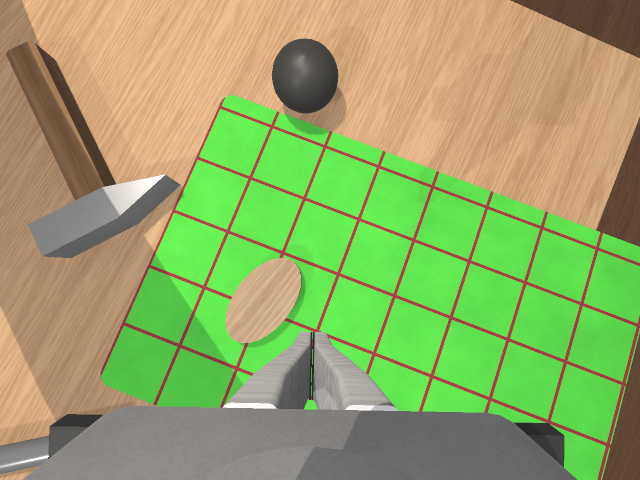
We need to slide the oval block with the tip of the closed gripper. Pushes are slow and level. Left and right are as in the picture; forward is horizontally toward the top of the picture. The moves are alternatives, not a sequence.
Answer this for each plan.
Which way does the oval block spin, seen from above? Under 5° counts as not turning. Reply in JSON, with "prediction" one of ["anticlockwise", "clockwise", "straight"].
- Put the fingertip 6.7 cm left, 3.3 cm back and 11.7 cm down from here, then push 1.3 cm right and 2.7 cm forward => {"prediction": "straight"}
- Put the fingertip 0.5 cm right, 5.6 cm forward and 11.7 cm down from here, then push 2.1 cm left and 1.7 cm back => {"prediction": "straight"}
